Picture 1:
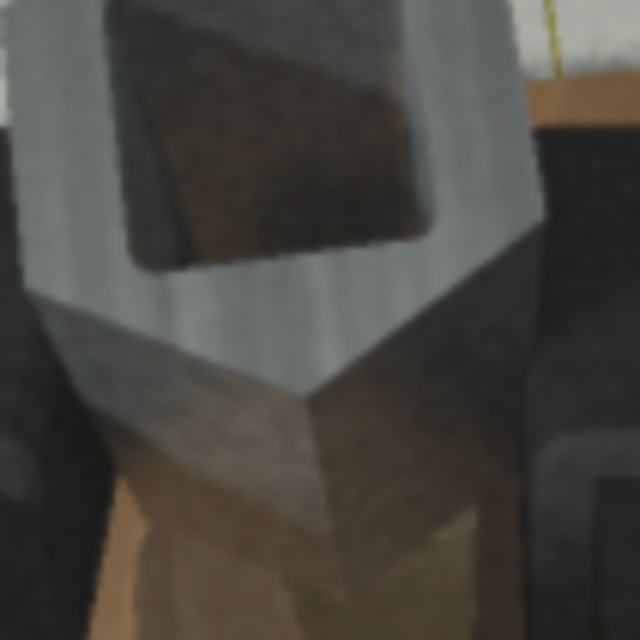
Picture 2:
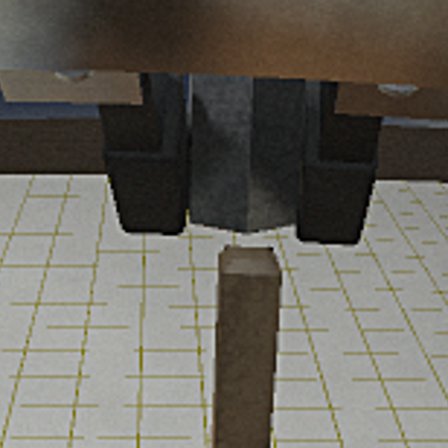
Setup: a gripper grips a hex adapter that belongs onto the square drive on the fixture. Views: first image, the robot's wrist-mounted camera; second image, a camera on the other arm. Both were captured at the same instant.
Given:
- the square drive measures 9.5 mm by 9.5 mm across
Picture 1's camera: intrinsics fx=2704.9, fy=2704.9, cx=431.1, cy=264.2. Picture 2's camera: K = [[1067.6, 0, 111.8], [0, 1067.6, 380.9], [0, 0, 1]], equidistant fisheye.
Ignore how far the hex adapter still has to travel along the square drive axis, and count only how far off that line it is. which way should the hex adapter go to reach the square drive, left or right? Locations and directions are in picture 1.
right
